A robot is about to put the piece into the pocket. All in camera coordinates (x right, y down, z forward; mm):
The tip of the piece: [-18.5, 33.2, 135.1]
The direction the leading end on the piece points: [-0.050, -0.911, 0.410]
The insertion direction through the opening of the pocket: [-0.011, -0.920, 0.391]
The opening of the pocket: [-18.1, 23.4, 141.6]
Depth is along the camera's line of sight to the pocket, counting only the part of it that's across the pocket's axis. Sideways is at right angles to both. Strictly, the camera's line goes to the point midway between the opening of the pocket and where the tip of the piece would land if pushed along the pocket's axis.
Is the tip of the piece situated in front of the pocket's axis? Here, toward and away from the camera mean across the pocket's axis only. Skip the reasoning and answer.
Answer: yes
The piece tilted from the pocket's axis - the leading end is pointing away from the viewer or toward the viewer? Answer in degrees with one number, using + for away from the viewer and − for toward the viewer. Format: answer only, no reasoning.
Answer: +2
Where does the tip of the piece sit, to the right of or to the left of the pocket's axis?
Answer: left
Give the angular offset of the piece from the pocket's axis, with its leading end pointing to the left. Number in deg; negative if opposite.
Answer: +2
